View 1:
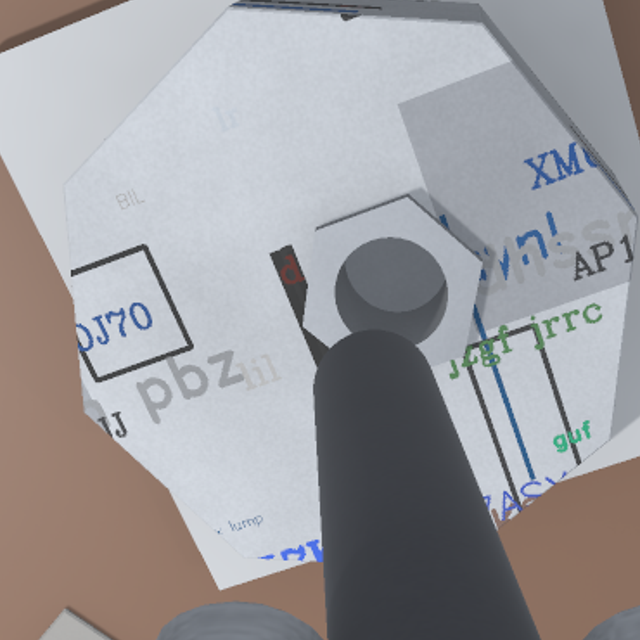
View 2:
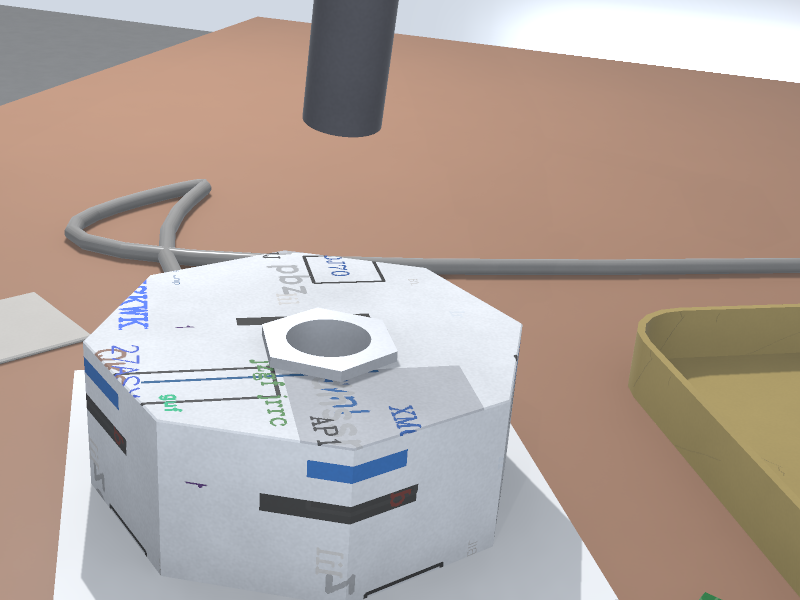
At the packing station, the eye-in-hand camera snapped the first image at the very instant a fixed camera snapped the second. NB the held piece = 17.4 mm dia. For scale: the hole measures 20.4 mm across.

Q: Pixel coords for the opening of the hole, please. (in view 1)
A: (391, 294)
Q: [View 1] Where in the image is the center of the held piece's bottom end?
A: (374, 390)
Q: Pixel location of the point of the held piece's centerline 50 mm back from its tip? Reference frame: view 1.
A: (400, 508)
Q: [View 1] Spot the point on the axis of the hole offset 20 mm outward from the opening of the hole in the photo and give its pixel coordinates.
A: (386, 328)
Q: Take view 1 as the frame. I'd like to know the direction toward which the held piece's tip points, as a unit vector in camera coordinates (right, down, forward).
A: [-0.11, -0.42, 0.90]
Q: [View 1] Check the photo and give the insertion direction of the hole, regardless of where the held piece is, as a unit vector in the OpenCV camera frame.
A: [0.00, -0.50, 0.87]
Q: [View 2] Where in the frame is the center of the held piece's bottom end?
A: (342, 121)
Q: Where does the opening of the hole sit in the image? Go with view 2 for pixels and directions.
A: (328, 337)
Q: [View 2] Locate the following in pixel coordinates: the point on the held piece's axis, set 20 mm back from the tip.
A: (352, 32)
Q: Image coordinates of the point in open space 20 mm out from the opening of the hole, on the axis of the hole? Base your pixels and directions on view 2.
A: (332, 259)
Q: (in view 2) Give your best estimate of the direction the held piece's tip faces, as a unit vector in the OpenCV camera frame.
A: [-0.14, 0.85, 0.51]
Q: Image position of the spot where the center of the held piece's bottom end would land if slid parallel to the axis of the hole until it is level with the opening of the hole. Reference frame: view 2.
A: (332, 337)
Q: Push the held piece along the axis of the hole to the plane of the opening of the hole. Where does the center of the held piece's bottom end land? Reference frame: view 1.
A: (390, 290)
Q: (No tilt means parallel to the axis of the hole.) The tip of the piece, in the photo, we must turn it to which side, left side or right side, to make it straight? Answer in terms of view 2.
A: right
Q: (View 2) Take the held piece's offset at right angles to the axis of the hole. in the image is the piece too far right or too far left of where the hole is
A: too far right
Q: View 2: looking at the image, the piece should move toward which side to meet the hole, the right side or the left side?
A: the left side
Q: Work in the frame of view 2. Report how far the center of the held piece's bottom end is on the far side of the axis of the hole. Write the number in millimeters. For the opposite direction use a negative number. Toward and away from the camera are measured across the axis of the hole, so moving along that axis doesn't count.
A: 0
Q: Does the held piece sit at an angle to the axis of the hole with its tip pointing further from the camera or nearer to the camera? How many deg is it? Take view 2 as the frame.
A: Further, 7°
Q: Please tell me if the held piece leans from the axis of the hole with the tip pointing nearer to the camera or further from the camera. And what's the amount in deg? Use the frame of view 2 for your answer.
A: Further, 7°
